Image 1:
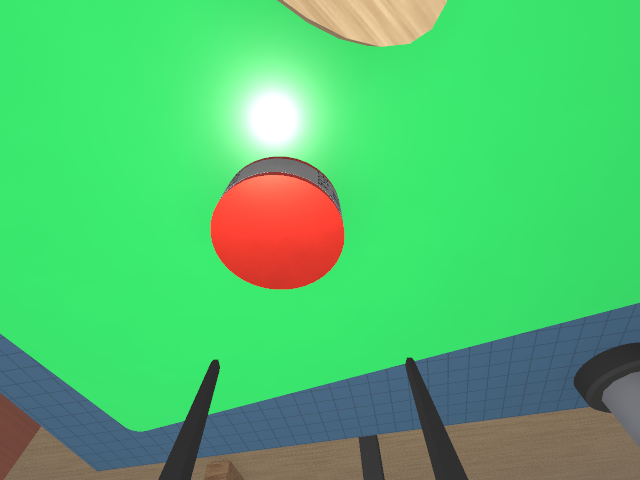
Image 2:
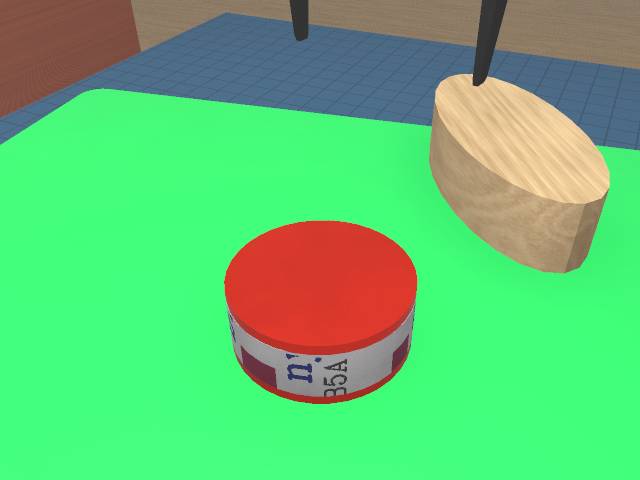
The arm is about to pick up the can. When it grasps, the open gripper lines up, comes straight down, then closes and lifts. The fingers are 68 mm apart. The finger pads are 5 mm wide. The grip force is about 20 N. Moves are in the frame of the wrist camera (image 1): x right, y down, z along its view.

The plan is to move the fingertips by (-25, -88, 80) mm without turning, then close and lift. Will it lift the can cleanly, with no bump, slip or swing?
No.

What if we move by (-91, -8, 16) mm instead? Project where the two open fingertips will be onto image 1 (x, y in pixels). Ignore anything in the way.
(10, 328) and (177, 327)

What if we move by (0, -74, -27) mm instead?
(188, 132) and (431, 134)

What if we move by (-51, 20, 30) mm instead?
(129, 381) and (278, 379)

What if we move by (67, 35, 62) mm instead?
(374, 383) and (495, 382)
